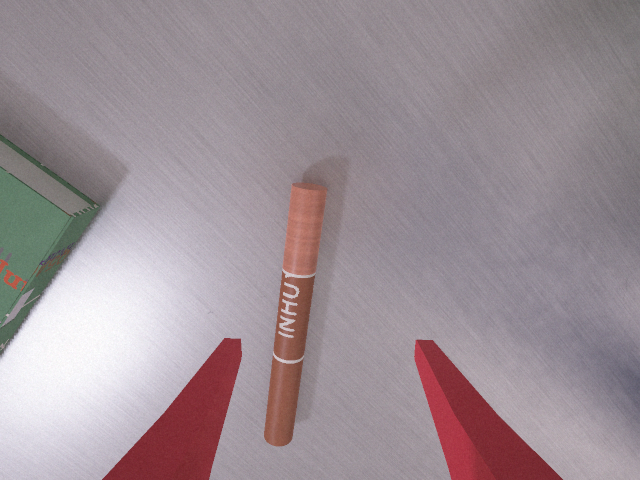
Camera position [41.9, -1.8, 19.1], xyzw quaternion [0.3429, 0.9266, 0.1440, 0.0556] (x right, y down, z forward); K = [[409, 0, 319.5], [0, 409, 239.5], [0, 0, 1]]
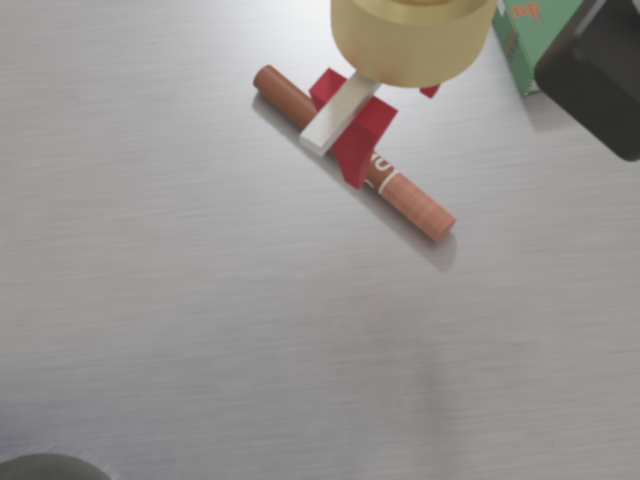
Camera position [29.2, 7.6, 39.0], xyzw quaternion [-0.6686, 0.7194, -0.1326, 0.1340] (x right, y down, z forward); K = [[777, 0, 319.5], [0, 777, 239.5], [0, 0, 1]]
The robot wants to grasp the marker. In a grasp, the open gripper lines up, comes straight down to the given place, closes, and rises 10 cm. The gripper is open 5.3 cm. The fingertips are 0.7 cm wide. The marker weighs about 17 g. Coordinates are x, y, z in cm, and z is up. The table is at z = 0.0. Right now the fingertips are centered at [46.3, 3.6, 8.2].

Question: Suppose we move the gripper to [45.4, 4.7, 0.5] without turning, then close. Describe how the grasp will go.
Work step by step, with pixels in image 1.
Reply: Open fingertips: [299, 264] and [408, 264]
Their height above the table: 0.5 cm
Way in: a finger hits the marker at [298, 274].
Answer: A finger hits the marker on the way in.
